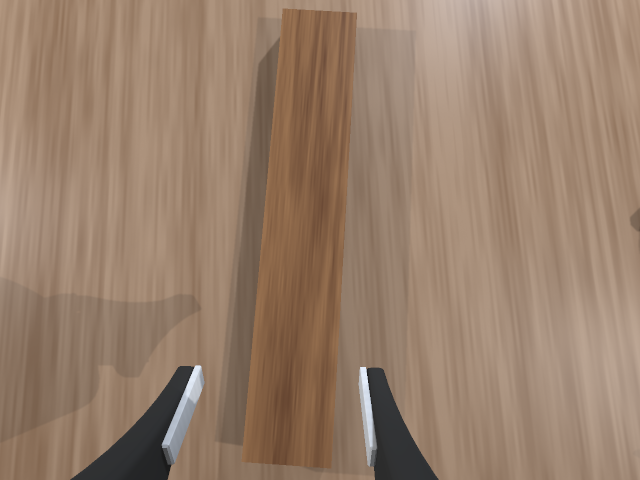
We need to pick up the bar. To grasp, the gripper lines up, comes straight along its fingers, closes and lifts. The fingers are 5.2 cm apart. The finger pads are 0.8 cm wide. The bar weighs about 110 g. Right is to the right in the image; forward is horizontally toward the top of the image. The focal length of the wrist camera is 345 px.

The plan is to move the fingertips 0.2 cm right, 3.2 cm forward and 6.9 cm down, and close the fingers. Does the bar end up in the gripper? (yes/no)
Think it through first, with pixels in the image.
Open fingertips: (252, 281) and (347, 281)
Their height above the table: 1.0 cm
Way in: clear.
The fingers overlap it by 1.0 cm from their tips.
Width at the pads: 4.4 cm
Once gripped, the pads press on it head-on.
Weight: about 110 g
Center of mass: (305, 219)
The pads can hold that.
Answer: yes

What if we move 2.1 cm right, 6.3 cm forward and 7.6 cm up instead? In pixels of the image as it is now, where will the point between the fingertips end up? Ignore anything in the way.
(373, 39)

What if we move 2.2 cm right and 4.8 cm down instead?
(339, 349)

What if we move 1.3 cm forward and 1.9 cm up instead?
(273, 343)

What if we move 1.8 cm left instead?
(227, 374)
